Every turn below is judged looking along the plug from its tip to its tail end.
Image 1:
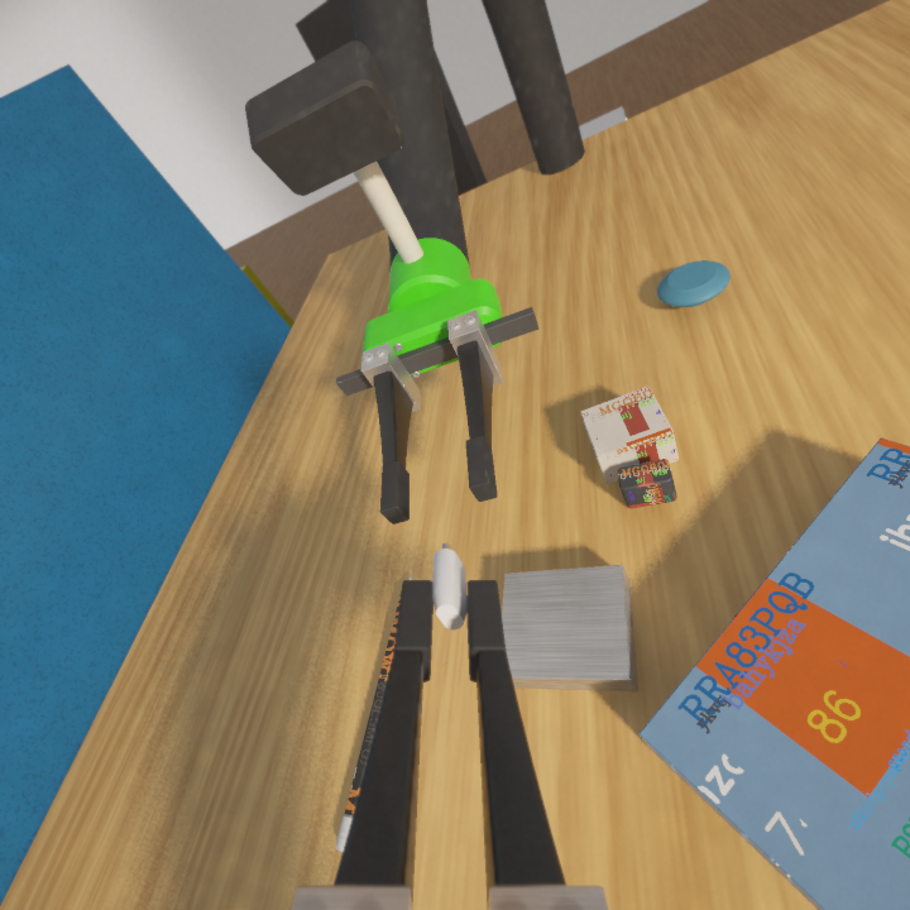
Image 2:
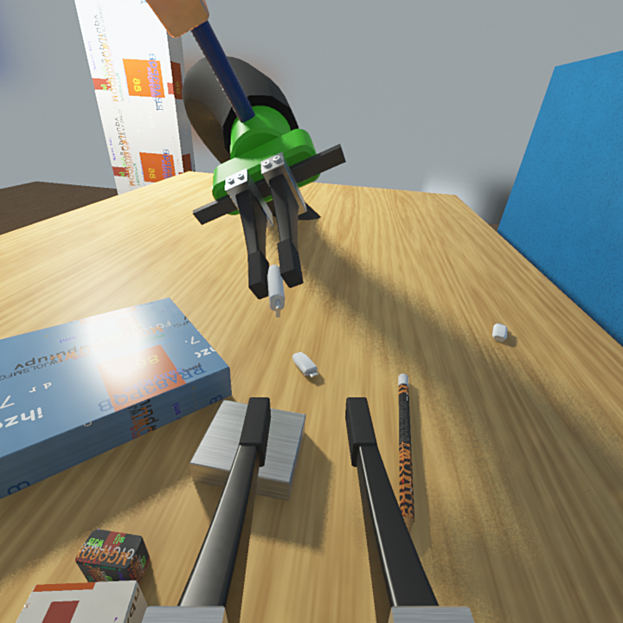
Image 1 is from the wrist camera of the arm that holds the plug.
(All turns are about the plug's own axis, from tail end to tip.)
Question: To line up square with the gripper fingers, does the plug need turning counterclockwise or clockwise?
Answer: Counterclockwise
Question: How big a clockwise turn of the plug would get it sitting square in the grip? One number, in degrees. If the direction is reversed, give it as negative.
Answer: -28
